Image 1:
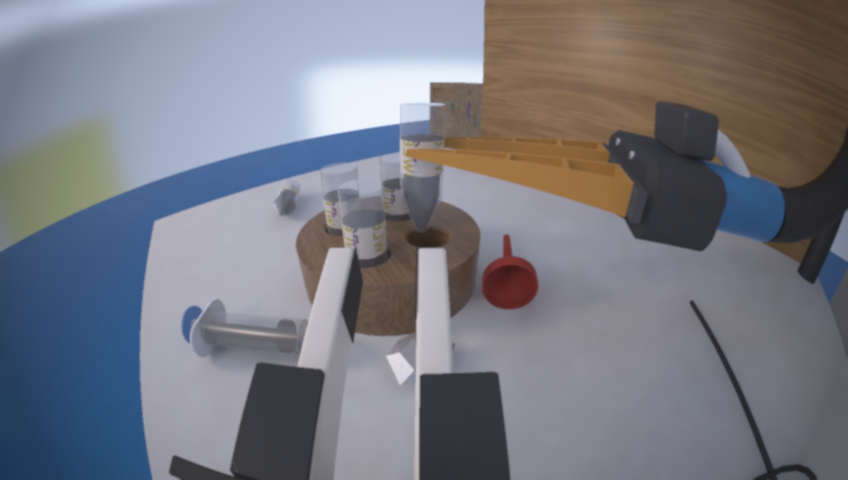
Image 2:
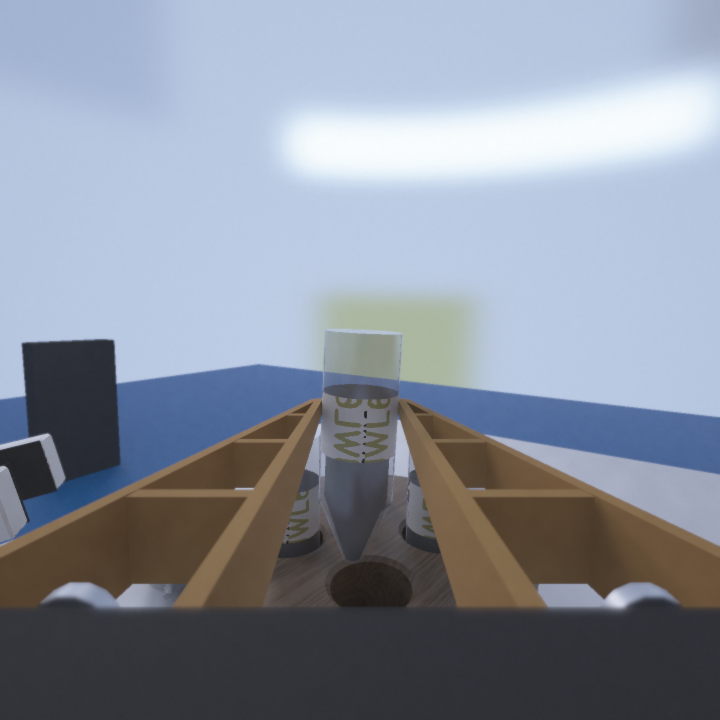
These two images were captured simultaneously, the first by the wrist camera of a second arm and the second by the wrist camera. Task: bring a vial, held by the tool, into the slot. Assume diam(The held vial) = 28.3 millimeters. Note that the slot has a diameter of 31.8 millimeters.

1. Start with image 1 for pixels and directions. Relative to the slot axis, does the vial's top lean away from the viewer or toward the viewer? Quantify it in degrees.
Away, 1 degree

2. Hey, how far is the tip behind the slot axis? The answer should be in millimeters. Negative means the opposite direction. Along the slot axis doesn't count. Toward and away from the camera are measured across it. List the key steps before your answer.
Image 1: tip at (421, 230), slot at (428, 236)
Image 2: tip at (352, 558), slot at (371, 582)
Let g be the gap along the axis, d the offset away from image 1's camera, and s the offset to the right in image 1
s ≈ -4.9 mm
In image 1 it looks 4.0 mm out along the axis: 0.88 g + 0.48 d + 0.01 s = 4.0
In image 2 it looks -7.6 mm across the axis (right is positive): 0.93 d + 0.37 s = -7.6
Solving: g = 8.0 mm, d = -6.2 mm
Answer: -6.2

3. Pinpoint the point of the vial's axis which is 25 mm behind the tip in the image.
(421, 197)

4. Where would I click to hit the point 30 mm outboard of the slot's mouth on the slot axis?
(428, 198)

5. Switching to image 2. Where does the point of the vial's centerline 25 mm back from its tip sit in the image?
(355, 497)

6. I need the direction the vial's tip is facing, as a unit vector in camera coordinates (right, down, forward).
[-0.05, 0.99, 0.12]

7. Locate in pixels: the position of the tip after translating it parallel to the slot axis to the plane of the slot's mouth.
(352, 577)

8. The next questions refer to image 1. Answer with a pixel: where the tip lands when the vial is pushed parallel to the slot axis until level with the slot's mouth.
(421, 240)
